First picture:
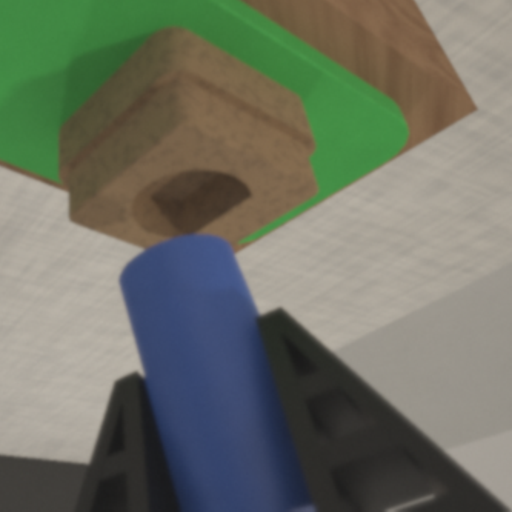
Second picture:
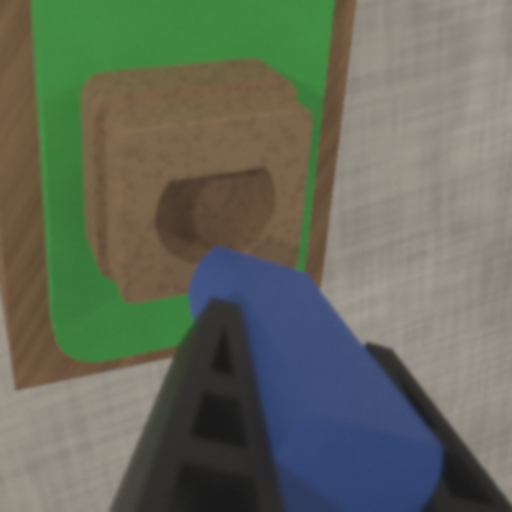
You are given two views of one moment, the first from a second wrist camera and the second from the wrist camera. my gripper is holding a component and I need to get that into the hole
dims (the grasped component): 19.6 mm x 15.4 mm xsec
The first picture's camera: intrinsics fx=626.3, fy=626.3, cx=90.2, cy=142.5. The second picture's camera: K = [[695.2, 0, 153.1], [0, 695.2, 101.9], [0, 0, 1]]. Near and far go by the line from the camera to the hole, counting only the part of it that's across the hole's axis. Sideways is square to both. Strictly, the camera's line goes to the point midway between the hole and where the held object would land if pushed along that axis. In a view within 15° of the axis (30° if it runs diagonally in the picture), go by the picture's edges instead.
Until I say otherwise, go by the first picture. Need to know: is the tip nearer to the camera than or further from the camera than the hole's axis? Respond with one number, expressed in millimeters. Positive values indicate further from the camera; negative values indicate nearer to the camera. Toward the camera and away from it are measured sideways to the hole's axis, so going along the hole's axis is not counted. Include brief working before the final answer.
The first picture: tip at [175, 268], hole at [191, 206]
The second picture: tip at [248, 290], hole at [216, 209]
Let g be the gap along the axis, d the offset away from the first picture's camera, and s the offset to the right in the first picture
s ≈ -4.1 mm
In the first picture it looks 9.7 mm out along the axis: 0.83 g + 0.55 d + 0.01 s = 9.7
In the second picture it looks -3.4 mm across the axis (right is positive): 0.97 d - 0.23 s = -3.4
Solving: g = 14.7 mm, d = -4.5 mm
=> -4.5
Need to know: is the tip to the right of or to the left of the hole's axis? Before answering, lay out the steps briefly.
Tip at [175, 268], hole at [191, 206]
Gap along the axis ≈ 14.7 mm
Pushed straight in, it lands at [166, 195]
Its miss has a component of 22.8 px to the left
Scale that way ≈ 5.49 px/mm
Offset = 22.8 / 5.49 = 4.2 mm
=> left
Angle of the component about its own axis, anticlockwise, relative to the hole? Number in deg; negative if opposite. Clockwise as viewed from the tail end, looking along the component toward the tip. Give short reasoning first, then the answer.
Across its tip, its midline runs from [125, 292] to [228, 242]
Matched to the hole, that would run from [140, 297] to [215, 236]
So it's rolled about 23° clockwise
=> -23
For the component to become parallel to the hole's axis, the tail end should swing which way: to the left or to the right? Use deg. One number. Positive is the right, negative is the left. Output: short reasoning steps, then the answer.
Tip at [175, 268]
30 mm back along its center line: [242, 460]
If it were straight, that would be at [200, 466]
The difference has a component of 42.3 px to the right
At about 7.48 px/mm, that's 42.3 / 7.48 = 5.7 mm
Its tail end leans asin(5.7 / 30) = 11° that way, so its tip points to the left
=> -11
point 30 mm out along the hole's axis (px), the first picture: [216, 367]
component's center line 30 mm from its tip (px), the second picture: [324, 421]
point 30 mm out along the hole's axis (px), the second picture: [298, 322]
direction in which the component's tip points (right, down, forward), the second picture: [-0.16, -0.25, 0.95]
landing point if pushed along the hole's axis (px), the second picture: [214, 239]
